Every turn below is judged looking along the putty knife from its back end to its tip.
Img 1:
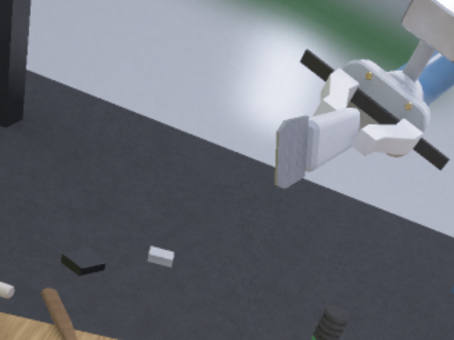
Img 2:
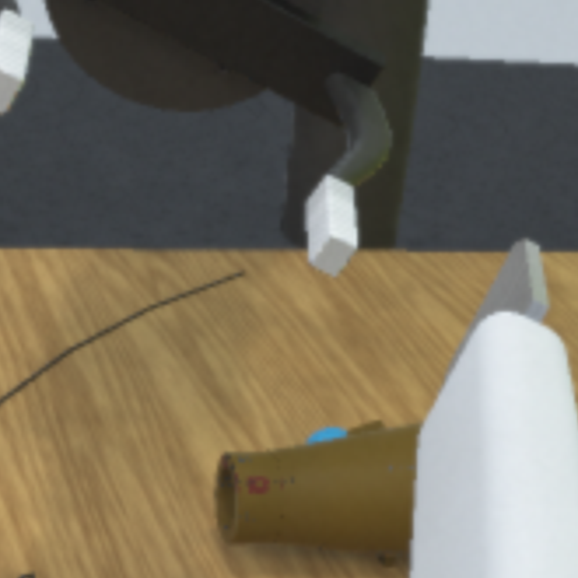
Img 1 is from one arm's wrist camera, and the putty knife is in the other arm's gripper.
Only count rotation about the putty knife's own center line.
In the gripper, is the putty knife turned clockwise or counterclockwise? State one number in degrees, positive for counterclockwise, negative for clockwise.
-28
